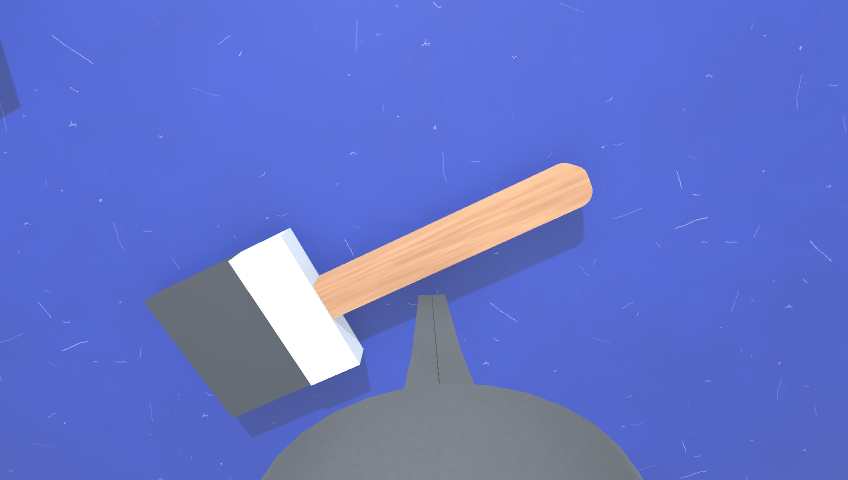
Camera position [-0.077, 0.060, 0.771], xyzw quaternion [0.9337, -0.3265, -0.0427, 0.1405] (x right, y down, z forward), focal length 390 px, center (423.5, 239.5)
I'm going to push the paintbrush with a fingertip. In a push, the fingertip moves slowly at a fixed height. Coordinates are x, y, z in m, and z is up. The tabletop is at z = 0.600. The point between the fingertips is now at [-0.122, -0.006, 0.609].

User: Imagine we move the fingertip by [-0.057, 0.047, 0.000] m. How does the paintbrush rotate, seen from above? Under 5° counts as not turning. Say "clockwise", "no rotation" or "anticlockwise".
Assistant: no rotation

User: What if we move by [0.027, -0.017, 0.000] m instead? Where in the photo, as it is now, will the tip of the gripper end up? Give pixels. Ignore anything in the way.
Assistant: [502, 297]

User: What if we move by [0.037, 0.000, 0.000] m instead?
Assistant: [498, 256]

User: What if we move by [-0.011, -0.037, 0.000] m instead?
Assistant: [461, 371]
